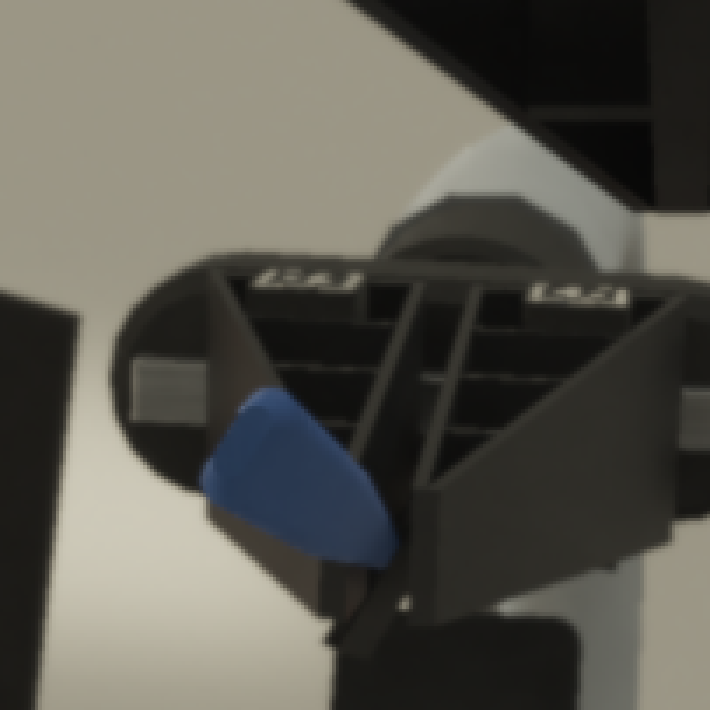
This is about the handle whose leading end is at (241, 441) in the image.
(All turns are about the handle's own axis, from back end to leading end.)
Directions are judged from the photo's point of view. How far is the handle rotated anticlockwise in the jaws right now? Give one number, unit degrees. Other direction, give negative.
-28
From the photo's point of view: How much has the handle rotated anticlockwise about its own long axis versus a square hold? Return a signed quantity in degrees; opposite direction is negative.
-28
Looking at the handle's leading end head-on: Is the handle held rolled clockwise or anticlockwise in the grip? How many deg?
28 degrees clockwise
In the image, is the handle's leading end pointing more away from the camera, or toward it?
Toward
